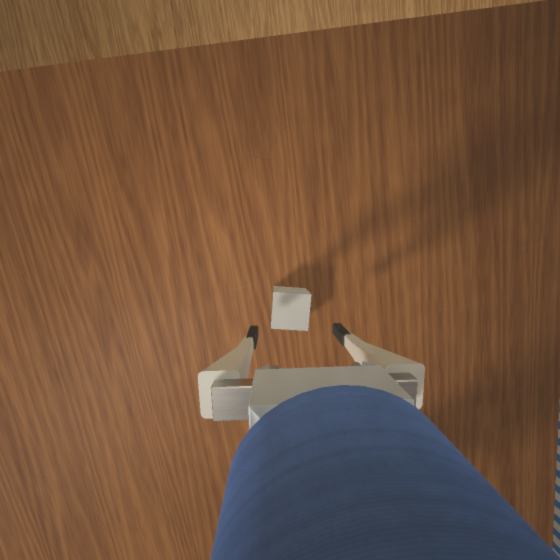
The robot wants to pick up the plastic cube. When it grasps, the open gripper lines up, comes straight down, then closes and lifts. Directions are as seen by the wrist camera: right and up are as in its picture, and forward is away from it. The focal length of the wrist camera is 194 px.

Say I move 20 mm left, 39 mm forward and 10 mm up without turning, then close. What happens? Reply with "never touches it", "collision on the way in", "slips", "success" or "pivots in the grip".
collision on the way in
